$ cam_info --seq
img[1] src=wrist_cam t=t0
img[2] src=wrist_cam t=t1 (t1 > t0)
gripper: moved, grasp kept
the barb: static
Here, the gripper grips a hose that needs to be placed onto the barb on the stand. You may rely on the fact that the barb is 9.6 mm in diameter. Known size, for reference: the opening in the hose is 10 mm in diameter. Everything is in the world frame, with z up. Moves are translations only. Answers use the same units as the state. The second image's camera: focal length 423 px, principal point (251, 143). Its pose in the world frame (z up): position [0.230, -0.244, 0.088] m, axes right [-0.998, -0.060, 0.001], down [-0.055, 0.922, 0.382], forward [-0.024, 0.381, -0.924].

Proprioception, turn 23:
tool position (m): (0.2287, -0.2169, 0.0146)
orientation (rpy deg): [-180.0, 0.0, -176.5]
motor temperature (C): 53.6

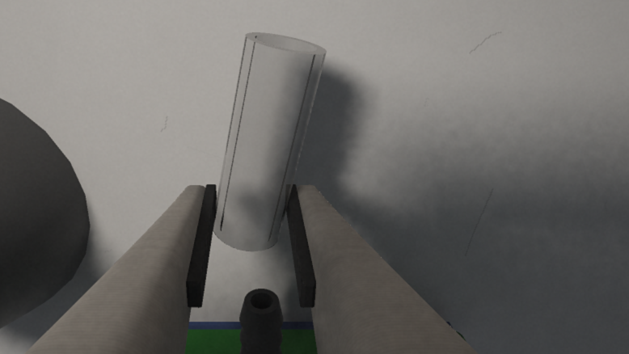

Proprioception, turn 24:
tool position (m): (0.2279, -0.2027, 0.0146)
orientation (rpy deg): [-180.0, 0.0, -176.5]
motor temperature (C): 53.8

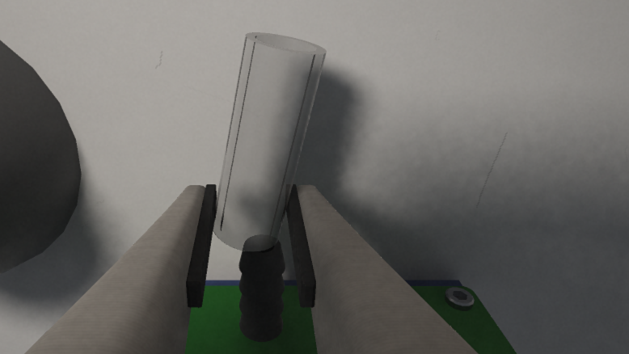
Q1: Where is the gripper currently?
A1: (0.2279, -0.2027, 0.0146)

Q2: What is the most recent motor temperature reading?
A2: 53.8 C

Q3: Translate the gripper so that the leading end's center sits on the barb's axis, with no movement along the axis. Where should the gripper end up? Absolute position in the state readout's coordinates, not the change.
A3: (0.2246, -0.2029, 0.0134)
